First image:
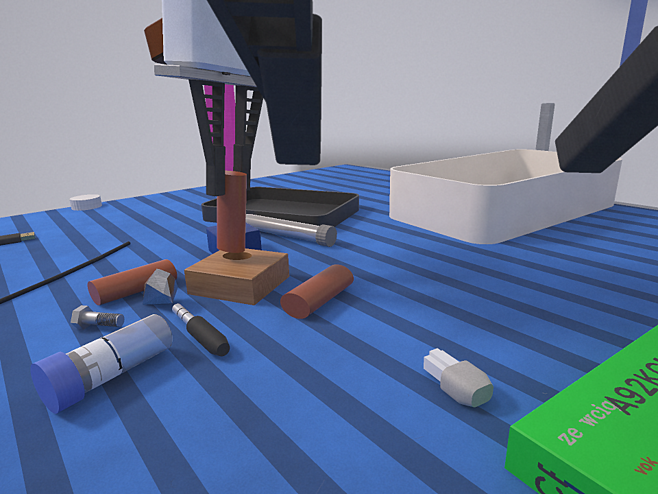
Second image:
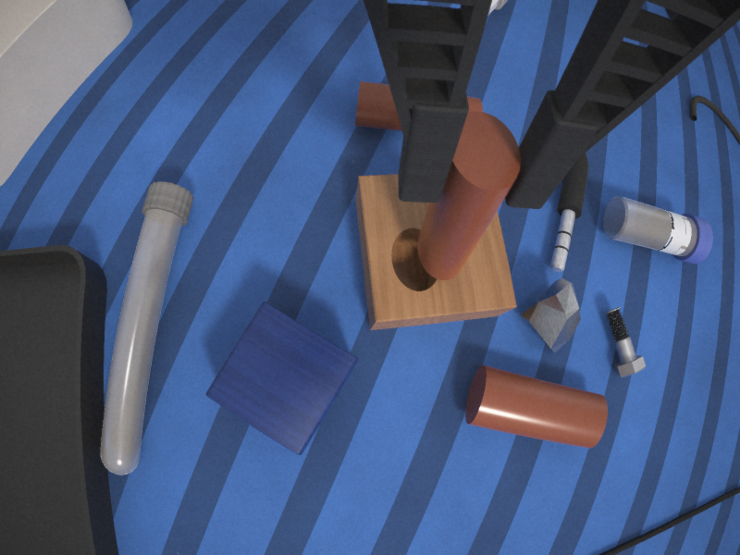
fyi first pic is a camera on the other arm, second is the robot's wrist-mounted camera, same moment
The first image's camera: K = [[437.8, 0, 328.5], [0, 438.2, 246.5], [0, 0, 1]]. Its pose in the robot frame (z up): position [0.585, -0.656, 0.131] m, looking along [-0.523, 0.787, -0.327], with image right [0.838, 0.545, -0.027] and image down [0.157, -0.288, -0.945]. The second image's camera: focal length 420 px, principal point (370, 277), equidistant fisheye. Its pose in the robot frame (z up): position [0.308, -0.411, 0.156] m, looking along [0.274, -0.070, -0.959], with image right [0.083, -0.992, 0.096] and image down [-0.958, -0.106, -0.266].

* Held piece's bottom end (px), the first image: (230, 248)
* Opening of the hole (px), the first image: (237, 255)
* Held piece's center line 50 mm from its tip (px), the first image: (231, 180)
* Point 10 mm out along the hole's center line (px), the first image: (235, 243)
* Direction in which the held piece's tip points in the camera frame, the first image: [-0.08, 0.95, 0.30]
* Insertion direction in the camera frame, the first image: [0.03, 0.94, 0.33]
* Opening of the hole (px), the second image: (416, 258)
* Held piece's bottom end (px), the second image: (442, 248)
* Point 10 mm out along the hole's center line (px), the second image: (422, 249)
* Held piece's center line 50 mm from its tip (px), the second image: (479, 161)
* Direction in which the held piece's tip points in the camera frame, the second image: [-0.02, 0.35, 0.94]
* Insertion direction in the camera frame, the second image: [-0.10, 0.27, 0.96]
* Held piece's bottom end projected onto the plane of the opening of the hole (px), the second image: (436, 256)
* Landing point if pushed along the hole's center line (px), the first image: (232, 259)
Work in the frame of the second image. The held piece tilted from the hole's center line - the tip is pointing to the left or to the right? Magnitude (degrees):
Right, 4 degrees
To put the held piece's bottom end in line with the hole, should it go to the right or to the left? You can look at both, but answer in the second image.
Left
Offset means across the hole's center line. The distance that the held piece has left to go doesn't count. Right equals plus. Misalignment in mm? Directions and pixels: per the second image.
7.3 mm
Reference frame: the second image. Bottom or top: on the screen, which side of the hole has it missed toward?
top
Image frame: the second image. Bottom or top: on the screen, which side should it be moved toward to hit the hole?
bottom
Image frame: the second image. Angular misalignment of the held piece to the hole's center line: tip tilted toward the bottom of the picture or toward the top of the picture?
Down
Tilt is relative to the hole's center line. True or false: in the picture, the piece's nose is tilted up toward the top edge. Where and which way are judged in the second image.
False
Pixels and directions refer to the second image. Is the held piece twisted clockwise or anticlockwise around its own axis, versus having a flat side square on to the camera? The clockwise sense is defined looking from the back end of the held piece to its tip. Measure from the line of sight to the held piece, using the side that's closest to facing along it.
Anticlockwise
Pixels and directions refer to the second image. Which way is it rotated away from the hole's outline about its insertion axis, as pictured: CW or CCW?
CW
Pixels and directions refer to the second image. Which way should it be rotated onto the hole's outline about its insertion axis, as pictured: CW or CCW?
CCW
